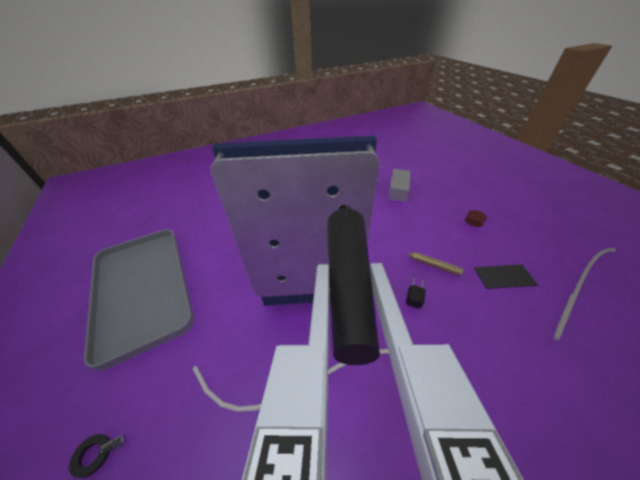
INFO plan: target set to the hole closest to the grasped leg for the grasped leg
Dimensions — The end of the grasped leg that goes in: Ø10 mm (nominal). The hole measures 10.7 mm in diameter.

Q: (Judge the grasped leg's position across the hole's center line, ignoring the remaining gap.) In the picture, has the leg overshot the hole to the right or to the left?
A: It has overshot to the right.
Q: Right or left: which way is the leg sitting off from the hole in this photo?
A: right
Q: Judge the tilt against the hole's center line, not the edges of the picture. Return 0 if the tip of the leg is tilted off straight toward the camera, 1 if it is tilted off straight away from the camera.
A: 1
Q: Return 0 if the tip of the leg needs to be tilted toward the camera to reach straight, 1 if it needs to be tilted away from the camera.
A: 0
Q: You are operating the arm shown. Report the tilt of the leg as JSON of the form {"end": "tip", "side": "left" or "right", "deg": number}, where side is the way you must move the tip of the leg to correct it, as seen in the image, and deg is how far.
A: {"end": "tip", "side": "left", "deg": 4}
